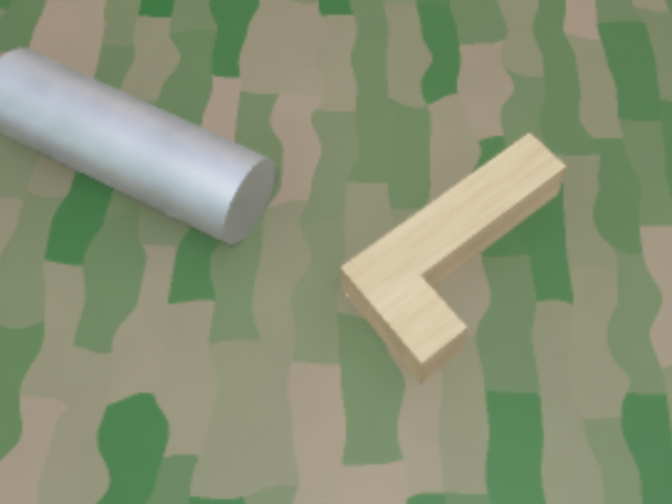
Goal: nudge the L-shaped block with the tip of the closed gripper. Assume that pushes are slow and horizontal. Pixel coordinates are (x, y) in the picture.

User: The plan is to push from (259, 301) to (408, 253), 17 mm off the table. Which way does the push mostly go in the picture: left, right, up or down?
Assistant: right

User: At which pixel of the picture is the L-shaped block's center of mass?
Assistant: (448, 248)

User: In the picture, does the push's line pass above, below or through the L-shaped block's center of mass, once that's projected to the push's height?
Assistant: Through it

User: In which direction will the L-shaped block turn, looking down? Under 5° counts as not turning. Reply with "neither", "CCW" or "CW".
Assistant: neither
